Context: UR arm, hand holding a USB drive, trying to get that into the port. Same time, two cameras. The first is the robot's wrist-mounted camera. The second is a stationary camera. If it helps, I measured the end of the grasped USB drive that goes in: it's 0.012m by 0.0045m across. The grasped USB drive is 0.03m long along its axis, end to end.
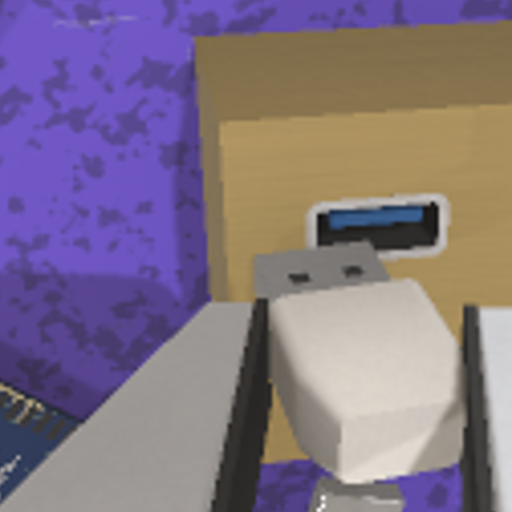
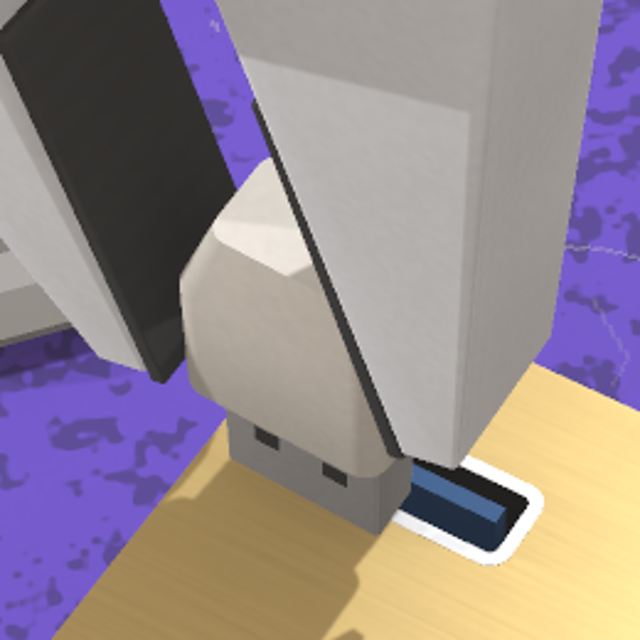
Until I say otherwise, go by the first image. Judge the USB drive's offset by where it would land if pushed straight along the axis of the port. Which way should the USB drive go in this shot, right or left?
It should go right.
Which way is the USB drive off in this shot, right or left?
It's off to the left.
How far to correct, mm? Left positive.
-8 mm
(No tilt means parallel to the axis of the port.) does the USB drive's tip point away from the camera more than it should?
no
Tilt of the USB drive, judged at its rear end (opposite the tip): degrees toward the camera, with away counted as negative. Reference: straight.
-4°
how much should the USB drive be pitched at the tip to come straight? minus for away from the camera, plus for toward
-4°
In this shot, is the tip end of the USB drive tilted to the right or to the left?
It's tilted to the left.
